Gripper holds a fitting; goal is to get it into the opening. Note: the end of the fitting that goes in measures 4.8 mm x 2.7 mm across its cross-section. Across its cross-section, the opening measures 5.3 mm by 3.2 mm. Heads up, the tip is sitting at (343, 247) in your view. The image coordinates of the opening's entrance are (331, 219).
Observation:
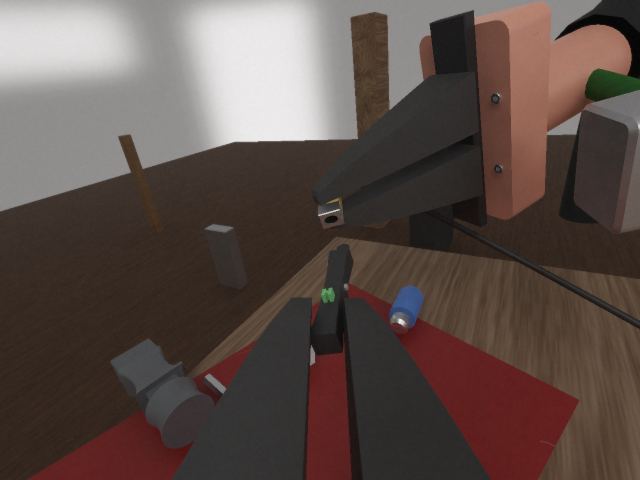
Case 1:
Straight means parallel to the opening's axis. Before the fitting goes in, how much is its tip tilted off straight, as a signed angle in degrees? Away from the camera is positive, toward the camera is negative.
+3°
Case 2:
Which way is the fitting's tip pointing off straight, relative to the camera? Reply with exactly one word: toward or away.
away
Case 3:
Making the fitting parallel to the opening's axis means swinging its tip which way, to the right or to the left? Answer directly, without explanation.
Left
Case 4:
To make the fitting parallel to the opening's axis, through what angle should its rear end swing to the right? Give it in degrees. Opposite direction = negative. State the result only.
8
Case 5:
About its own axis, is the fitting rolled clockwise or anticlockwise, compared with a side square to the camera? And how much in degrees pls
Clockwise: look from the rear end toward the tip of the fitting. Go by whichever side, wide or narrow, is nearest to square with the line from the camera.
Anticlockwise, 25°
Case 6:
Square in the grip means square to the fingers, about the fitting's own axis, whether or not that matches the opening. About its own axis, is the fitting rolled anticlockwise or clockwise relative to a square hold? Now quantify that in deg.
Anticlockwise, 19°
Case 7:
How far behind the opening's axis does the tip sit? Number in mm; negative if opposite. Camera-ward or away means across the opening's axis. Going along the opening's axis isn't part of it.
4
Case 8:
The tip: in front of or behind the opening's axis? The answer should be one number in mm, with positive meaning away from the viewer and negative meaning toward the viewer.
4
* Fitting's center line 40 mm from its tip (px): (330, 320)
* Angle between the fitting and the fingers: 9°
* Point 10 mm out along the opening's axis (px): (331, 232)
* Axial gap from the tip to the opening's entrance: 14 mm
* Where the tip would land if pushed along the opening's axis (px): (341, 228)
